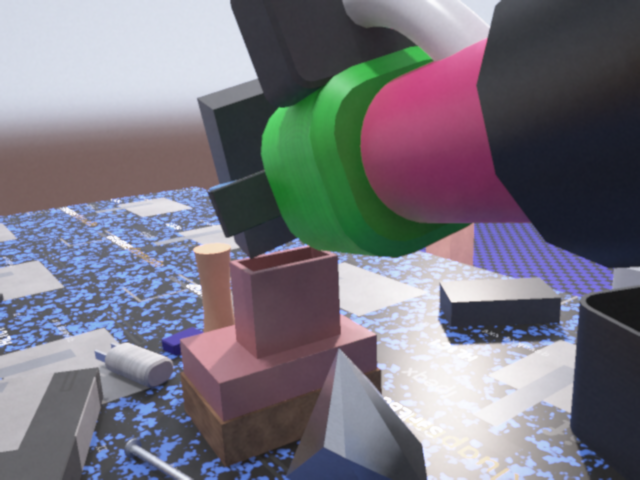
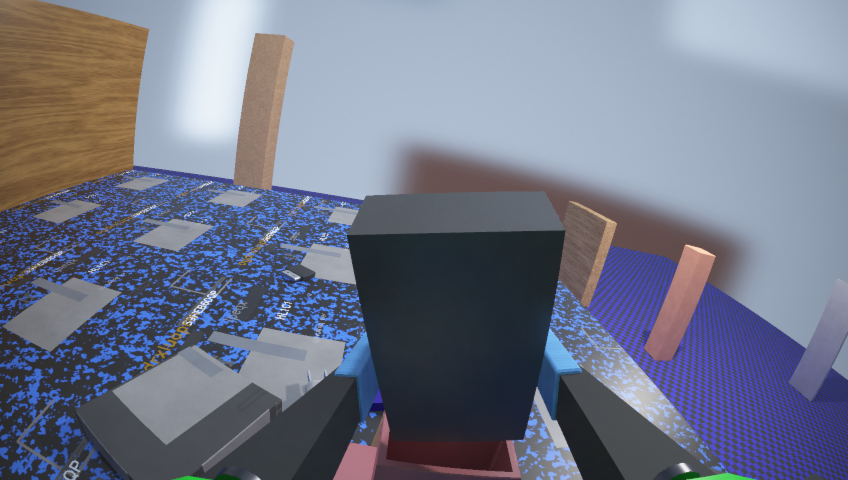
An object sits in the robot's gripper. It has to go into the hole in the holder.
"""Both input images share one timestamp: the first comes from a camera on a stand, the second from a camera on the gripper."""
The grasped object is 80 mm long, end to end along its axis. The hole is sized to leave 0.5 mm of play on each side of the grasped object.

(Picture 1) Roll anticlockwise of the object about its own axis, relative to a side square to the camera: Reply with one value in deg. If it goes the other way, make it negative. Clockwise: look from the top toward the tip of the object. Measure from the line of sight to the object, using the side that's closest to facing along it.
21
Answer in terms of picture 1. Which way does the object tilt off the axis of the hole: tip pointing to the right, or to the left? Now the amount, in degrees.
7 degrees right
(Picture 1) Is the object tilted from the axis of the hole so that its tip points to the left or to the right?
Right
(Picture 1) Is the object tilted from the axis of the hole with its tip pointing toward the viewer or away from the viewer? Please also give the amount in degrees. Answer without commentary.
18 degrees away
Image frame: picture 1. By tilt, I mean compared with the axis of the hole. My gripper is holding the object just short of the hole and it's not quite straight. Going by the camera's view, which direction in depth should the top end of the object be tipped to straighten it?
Away from the camera
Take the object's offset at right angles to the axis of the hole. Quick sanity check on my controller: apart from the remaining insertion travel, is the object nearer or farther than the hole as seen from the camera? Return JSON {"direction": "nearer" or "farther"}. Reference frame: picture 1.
{"direction": "farther"}
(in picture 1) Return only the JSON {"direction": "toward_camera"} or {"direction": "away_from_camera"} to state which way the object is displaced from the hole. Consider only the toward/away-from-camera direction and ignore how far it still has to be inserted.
{"direction": "away_from_camera"}
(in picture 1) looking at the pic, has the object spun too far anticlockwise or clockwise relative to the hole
clockwise
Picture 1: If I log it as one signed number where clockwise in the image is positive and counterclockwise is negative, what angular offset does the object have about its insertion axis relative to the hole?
2°
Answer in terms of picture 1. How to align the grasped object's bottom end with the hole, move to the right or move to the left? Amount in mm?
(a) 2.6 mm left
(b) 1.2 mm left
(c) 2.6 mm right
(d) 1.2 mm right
d
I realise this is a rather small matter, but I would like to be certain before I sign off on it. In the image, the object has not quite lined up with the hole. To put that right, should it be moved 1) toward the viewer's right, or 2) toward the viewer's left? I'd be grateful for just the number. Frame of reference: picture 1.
1
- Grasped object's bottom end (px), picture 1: [280, 234]
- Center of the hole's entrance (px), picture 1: [283, 258]
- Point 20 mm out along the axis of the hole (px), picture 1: [281, 221]
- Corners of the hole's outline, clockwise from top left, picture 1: [236, 261], [310, 246], [330, 254], [253, 271]
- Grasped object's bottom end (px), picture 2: [458, 418]
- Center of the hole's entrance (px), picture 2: [450, 446]
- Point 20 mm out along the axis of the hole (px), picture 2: [463, 408]
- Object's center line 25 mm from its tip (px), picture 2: [458, 374]
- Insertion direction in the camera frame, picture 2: [-0.20, 0.94, 0.29]
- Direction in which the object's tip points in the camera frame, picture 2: [0.05, 0.86, 0.50]
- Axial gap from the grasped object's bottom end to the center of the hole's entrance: 12.6 mm
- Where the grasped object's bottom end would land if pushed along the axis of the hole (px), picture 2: [449, 441]
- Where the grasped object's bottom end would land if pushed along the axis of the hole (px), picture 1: [281, 257]
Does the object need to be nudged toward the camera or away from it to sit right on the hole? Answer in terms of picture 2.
Toward it
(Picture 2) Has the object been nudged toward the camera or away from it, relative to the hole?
Away from it
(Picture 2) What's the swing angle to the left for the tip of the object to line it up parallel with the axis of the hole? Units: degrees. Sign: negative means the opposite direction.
10
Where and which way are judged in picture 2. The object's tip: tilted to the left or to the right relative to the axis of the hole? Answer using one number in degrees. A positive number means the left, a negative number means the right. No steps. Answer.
-10
